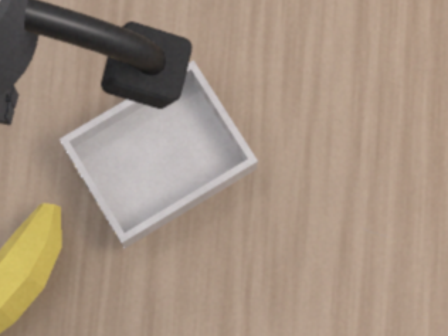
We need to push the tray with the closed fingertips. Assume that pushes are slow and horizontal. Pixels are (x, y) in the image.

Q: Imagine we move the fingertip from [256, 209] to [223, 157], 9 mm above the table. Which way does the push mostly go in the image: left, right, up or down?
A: up

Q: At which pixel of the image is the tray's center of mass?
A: [159, 155]

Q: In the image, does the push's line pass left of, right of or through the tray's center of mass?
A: Right of it

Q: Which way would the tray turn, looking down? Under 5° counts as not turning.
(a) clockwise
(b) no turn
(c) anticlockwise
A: c
